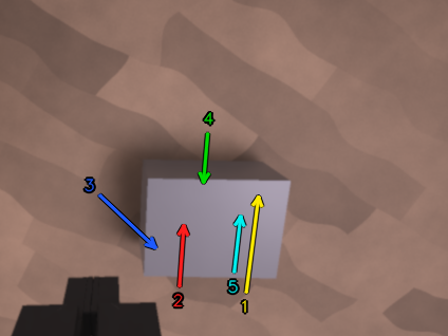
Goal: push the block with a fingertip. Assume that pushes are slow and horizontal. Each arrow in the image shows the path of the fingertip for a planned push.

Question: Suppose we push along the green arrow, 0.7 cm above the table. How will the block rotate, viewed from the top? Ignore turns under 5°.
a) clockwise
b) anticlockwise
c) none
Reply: c
